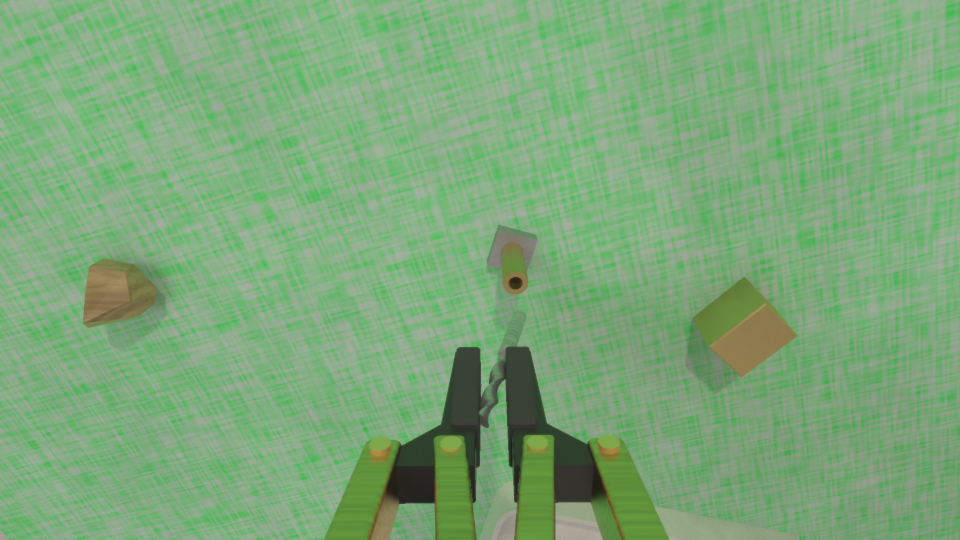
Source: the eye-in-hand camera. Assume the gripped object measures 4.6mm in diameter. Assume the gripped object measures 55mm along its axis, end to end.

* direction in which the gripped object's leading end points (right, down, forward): [0.21, -0.40, 0.89]
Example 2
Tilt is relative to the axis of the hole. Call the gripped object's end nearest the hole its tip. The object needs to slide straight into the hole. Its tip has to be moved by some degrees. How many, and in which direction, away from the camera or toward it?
4 degrees, toward the camera.
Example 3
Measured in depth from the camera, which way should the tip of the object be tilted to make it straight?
Toward the camera
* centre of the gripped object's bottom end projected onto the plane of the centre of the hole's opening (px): (515, 280)
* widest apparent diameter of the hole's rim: 14 px
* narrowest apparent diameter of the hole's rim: 13 px
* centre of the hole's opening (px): (515, 283)
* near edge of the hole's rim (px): (514, 276)
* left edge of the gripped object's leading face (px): (513, 315)
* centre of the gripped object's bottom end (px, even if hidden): (519, 315)
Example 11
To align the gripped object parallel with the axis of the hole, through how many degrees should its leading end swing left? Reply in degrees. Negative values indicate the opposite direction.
12
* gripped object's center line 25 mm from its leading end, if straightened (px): (524, 360)
